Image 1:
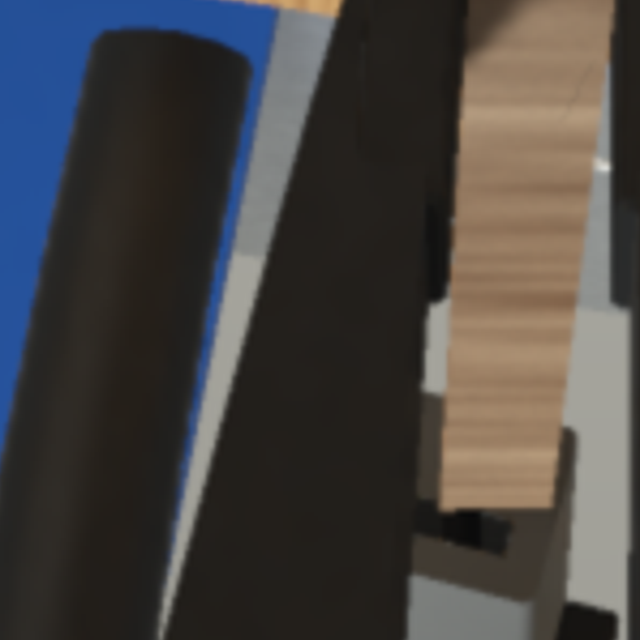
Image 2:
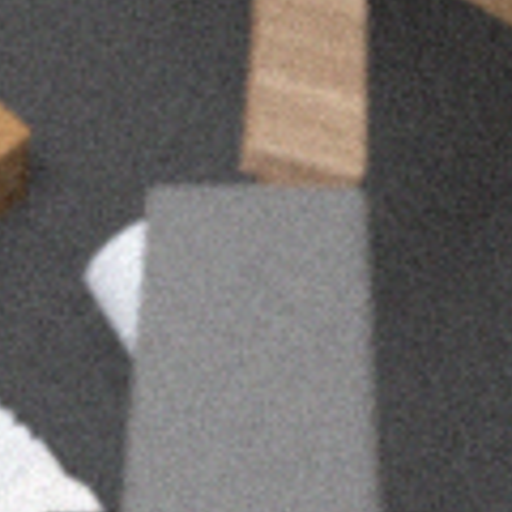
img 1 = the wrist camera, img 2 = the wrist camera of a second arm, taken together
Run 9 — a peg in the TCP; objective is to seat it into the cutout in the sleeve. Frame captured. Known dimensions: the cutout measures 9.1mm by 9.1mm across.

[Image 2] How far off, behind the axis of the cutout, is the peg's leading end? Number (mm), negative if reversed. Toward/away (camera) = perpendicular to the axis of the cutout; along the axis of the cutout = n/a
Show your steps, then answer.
Image 2: tip at (290, 202), cutout at (256, 271)
Image 1: tip at (495, 458), cutout at (466, 491)
Let g be the gap along the axis, d the offset away from image 2's camera, and s the offset to the right in image 2
s ≈ 2.5 mm
In image 2 it looks 5.3 mm out along the axis: 0.65 g - 0.76 d + 0.01 s = 5.3
In image 1 it looks 2.5 mm out along the axis: 0.45 g + 0.86 d - 0.26 s = 2.5
Solving: g = 7.7 mm, d = -0.4 mm
=> -0.4
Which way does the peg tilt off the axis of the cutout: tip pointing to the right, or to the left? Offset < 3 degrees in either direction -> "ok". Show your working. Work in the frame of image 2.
Tip at (290, 202)
20 mm back along its center line: (297, 54)
If it were straight, that would be at (290, 52)
The difference has a component of 7.2 px to the right
At about 11.96 px/mm, that's 7.2 / 11.96 = 0.6 mm
Its tail end leans asin(0.6 / 20) = 2° that way, so its tip points to the left
=> ok
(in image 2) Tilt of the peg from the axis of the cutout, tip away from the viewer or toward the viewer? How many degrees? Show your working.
Tip at (290, 202)
20 mm back along its center line: (297, 54)
If it were straight, that would be at (290, 52)
The difference has a component of 2.6 px away from the viewer
At about 9.91 px/mm, that's 2.6 / 9.91 = 0.3 mm
Its tail end leans asin(0.3 / 20) = 1° that way, so its tip points toward the viewer
=> toward, 1 degree
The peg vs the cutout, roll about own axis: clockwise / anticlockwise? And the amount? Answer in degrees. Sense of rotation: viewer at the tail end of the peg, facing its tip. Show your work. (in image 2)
Across its tip, its midline runs from (235, 187) to (345, 217)
Matched to the cutout, that would run from (233, 200) to (348, 204)
So it's rolled about 17° anticlockwise
=> anticlockwise, 17 degrees
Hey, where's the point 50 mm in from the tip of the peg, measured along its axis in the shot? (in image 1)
(527, 87)
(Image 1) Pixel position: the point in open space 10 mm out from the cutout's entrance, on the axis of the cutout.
(466, 433)
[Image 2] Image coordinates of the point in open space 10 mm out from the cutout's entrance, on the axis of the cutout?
(258, 187)
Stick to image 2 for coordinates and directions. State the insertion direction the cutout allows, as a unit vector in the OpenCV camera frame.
[0.00, 0.68, -0.74]
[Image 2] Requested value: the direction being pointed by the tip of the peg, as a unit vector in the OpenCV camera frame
[-0.02, 0.67, -0.74]
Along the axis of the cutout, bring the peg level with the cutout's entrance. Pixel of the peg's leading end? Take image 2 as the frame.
(290, 267)
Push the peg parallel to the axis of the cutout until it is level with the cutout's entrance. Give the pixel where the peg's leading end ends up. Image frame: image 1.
(494, 503)
